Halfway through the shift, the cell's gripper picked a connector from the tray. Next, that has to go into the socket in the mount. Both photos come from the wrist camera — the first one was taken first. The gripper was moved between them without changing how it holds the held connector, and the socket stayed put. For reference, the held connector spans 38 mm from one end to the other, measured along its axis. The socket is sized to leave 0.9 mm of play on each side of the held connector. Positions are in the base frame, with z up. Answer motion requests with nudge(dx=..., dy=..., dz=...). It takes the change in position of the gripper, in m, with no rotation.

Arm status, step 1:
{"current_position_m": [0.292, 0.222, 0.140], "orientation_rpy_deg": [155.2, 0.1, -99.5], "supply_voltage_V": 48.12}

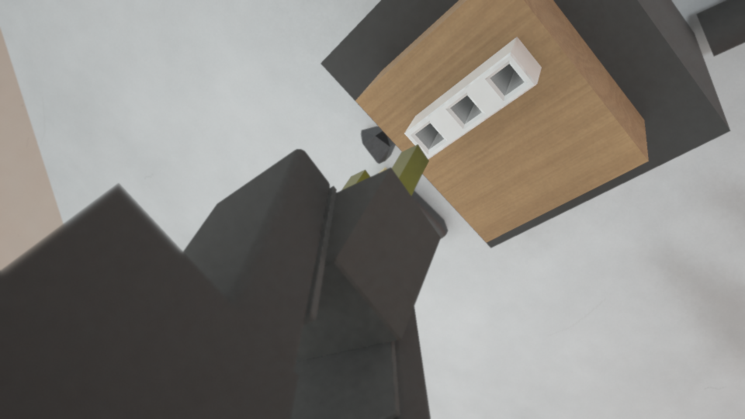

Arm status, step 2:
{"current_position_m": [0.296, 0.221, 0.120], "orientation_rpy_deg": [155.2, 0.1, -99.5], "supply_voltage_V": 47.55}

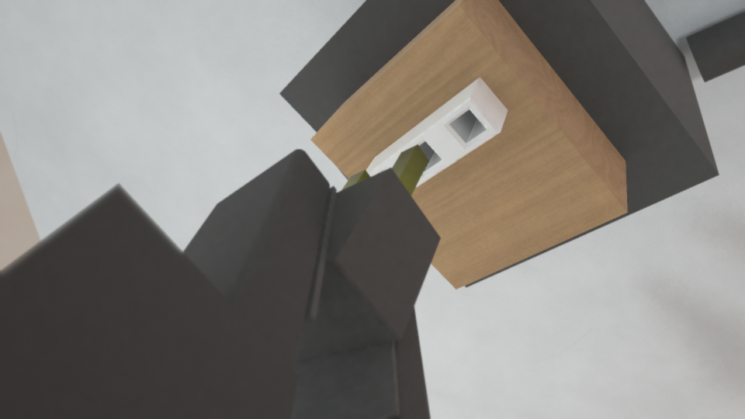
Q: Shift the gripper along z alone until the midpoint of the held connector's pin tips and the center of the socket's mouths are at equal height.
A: nudge(dx=0.000, dy=0.000, dz=-0.018)
